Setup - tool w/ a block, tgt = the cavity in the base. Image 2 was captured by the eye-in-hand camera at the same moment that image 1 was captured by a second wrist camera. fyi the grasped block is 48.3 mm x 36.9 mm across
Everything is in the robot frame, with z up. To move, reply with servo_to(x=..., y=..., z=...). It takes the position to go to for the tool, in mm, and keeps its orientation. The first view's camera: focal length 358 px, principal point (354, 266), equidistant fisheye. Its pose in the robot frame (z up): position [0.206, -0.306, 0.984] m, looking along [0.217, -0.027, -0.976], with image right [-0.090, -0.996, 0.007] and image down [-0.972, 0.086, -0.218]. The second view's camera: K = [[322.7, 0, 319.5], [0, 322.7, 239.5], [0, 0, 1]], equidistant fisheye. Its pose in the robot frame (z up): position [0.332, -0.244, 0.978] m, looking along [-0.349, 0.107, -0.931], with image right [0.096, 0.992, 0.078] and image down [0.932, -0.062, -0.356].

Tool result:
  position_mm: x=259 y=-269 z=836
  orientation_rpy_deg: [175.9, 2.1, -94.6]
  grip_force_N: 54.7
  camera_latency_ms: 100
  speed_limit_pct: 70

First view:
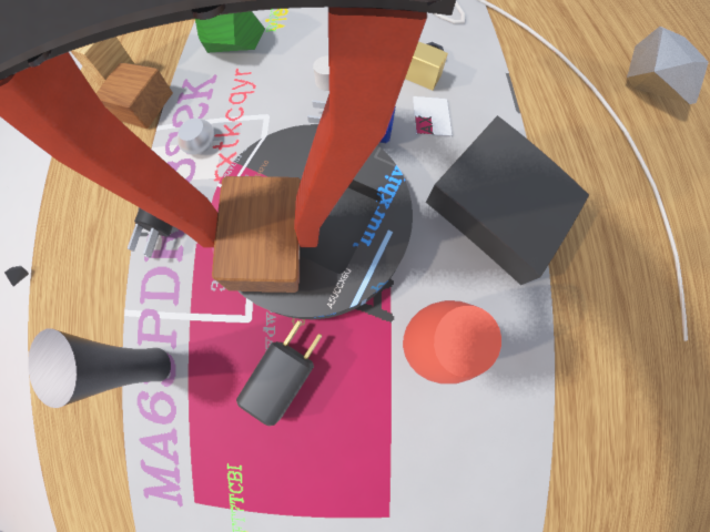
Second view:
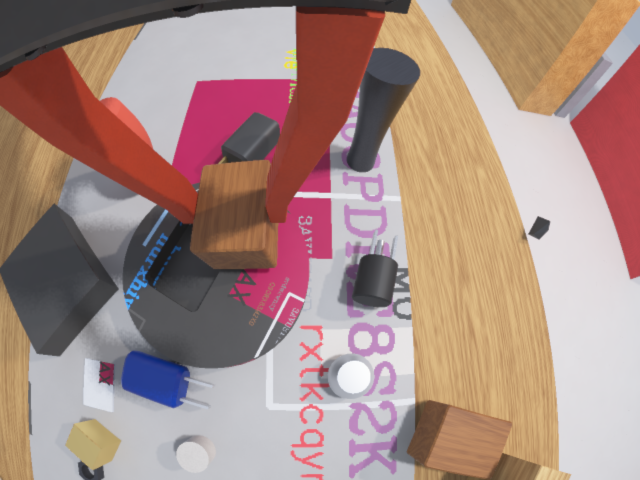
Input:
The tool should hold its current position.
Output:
servo_to(x=259, y=-269, z=836)
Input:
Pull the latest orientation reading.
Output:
[175.9, 2.1, -94.6]
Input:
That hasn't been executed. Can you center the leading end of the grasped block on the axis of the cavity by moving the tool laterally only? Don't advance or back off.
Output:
servo_to(x=273, y=-304, z=836)
